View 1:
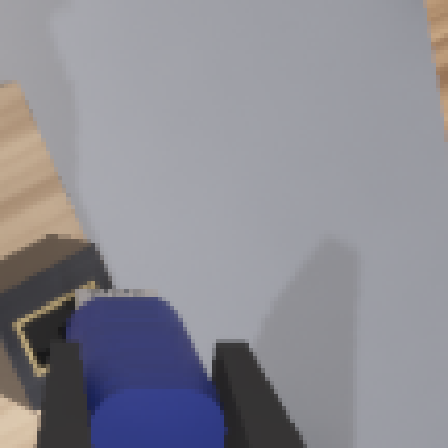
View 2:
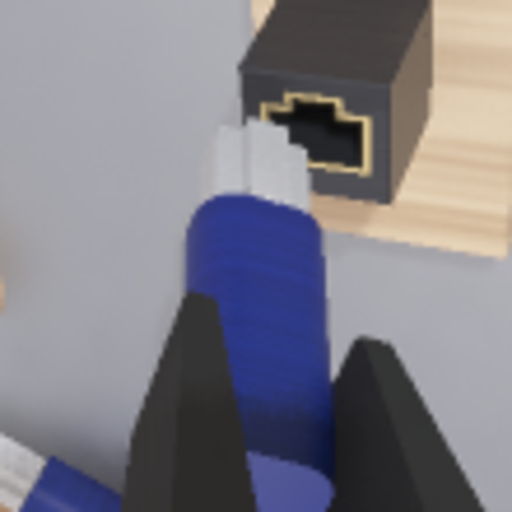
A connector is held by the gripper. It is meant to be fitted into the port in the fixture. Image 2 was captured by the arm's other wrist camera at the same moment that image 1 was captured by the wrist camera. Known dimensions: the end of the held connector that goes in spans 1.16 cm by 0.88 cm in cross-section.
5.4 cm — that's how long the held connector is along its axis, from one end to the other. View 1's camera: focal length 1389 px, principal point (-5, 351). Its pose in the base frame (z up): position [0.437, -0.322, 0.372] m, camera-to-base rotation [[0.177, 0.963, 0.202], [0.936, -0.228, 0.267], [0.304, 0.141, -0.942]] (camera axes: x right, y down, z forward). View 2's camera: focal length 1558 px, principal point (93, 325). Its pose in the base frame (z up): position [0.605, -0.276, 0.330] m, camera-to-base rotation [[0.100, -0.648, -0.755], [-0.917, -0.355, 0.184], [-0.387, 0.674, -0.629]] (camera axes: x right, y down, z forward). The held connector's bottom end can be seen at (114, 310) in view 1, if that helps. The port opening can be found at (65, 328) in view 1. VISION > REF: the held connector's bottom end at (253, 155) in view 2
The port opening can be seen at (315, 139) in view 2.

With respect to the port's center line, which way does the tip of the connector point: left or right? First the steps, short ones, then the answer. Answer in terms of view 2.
Tip at (253, 155)
50 mm back along its center line: (256, 462)
If it were straight, that would be at (97, 447)
The difference has a component of 147.2 px right
At about 9.81 px/mm, that's 147.2 / 9.81 = 15.0 mm
Its tail end leans asin(15.0 / 50) = 17° that way, so its tip points left
Answer: left
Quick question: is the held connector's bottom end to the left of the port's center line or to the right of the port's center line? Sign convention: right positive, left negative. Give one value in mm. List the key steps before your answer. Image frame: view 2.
Tip at (253, 155), port at (315, 139)
Gap along the axis ≈ 4.6 mm
Pushed straight in, it lands at (265, 133)
Its miss has a component of 47.2 px left
Scale that way ≈ 8.02 px/mm
Offset = 47.2 / 8.02 = 5.9 mm
Answer: -5.9
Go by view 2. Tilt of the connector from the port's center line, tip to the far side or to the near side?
far side
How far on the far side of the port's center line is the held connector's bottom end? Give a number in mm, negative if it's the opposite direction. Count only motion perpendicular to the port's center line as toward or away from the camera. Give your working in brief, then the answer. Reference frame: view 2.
View 2: tip at (253, 155), port at (315, 139)
View 1: tip at (114, 310), port at (65, 328)
Let g be the gap along the axis, d the offset away from view 2's camera, and s the offset to the right in view 2
s ≈ -5.9 mm
In view 2 it looks 5.1 mm out along the axis: 0.66 g + 0.75 d + 0.02 s = 5.1
In view 1 it looks -4.8 mm across the axis (down is positive): -0.93 d + 0.37 s = -4.8
Solving: g = 4.7 mm, d = 2.8 mm
Answer: 2.8
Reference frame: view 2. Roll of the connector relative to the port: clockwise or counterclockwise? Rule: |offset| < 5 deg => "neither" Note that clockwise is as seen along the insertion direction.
clockwise
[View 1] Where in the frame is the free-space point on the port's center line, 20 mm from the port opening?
(118, 347)
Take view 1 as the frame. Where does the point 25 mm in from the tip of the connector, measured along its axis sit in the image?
(131, 360)
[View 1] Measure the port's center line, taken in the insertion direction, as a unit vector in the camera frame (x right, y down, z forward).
[-0.30, -0.14, 0.94]
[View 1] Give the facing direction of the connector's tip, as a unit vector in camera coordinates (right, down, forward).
[0.00, -0.28, 0.96]
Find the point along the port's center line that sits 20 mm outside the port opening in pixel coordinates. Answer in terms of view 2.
(263, 242)
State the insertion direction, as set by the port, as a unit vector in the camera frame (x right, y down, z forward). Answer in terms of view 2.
[0.39, -0.67, 0.63]
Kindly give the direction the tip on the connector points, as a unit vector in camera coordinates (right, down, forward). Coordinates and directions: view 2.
[0.07, -0.70, 0.71]
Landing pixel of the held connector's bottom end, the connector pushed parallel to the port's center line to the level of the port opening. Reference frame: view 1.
(102, 306)
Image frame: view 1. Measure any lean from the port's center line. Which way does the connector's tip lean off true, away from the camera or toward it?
Away
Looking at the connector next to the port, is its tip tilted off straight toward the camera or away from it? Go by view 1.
Its tip is tilted off away from the camera.
